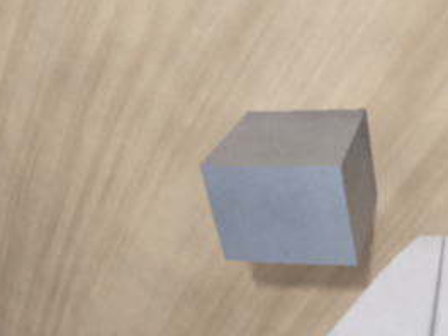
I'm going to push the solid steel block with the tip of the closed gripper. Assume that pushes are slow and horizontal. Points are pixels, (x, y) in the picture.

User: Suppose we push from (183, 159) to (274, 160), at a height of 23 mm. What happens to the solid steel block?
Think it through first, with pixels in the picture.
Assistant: In the picture, it goes mostly right.
The center of mass is at (296, 183).
The push's line passes above the center of mass.
Pushing right, above the center of mass, turns it clockwise.
Answer: It slides, and turns clockwise by about 20° (seen from above).
